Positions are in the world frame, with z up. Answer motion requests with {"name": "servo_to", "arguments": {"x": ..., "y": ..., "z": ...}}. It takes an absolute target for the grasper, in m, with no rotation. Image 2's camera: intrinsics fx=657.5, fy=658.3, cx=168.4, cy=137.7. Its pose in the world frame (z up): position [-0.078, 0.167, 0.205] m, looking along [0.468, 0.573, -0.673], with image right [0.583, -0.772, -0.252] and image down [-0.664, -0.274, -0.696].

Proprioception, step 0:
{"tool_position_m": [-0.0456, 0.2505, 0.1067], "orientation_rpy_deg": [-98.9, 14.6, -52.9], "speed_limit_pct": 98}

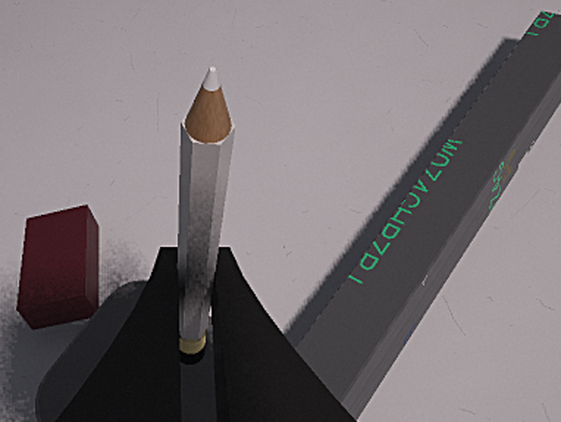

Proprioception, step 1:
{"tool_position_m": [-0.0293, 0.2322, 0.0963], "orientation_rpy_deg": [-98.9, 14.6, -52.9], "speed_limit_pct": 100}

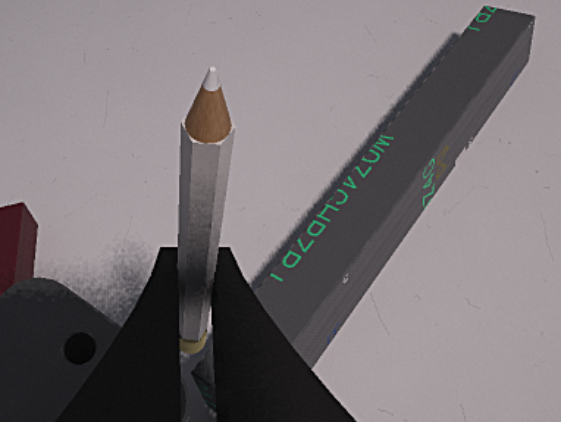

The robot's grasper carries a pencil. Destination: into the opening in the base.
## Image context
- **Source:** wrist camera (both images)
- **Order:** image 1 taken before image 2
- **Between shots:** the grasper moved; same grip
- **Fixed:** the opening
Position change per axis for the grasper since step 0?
[0.0163, -0.0183, -0.0104]
